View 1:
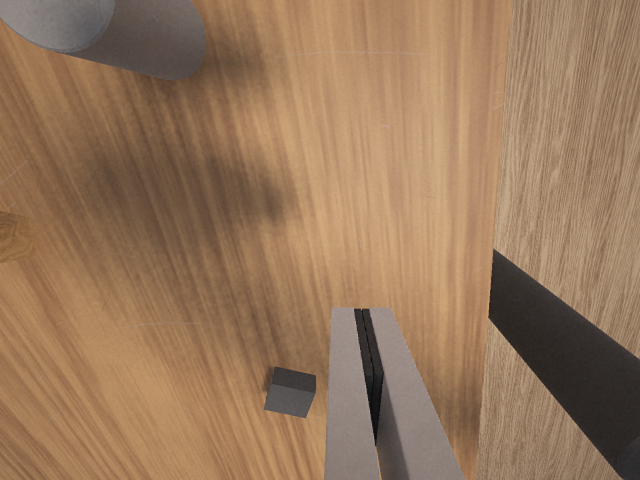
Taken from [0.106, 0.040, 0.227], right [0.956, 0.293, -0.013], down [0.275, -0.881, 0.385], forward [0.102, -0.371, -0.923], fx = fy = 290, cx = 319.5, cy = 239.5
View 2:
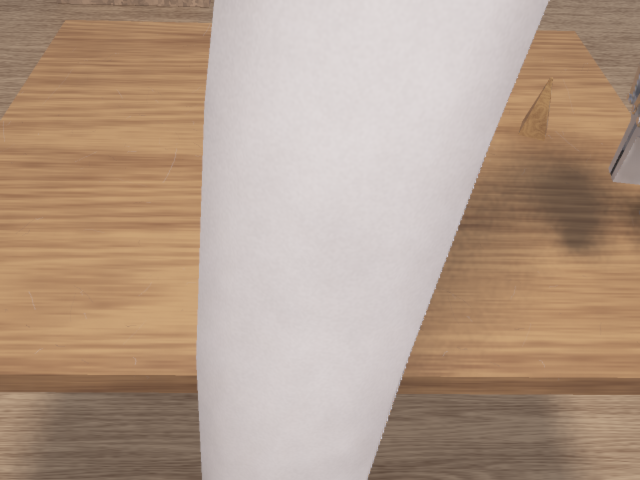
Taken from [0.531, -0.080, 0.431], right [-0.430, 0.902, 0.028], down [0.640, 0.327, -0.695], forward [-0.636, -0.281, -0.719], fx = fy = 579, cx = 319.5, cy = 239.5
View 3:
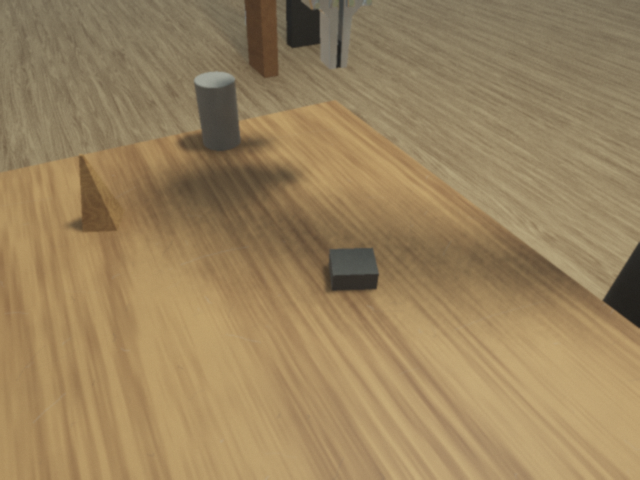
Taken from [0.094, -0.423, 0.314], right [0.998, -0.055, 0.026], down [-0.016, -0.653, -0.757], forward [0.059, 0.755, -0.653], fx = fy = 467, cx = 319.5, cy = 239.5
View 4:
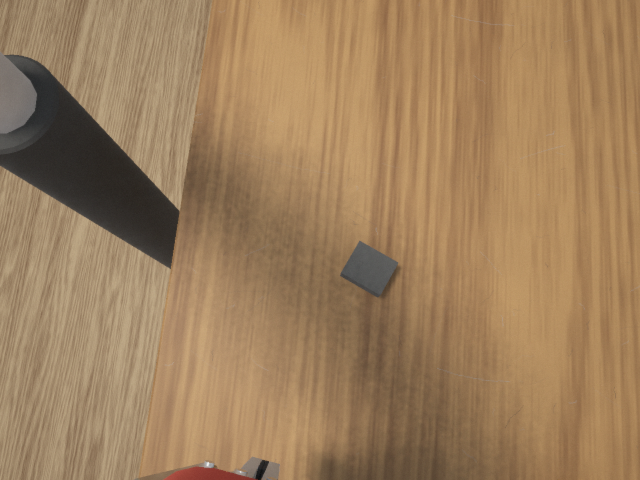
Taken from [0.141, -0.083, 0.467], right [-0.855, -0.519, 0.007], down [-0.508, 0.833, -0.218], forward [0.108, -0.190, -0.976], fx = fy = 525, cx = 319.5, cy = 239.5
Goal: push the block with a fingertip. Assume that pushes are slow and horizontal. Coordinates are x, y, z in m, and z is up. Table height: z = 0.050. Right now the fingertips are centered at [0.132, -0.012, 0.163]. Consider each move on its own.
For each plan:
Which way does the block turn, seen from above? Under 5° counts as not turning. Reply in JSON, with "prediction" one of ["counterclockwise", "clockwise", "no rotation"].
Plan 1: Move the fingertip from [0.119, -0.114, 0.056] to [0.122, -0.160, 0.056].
{"prediction": "counterclockwise"}
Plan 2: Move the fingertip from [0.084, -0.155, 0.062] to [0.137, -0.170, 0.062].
{"prediction": "counterclockwise"}
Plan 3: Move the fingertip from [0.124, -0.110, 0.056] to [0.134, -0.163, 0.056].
{"prediction": "counterclockwise"}
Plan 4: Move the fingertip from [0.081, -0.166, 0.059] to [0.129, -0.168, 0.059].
{"prediction": "counterclockwise"}
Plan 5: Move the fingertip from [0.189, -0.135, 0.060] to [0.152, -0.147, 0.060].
{"prediction": "counterclockwise"}
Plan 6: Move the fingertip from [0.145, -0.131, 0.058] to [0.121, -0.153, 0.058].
{"prediction": "counterclockwise"}
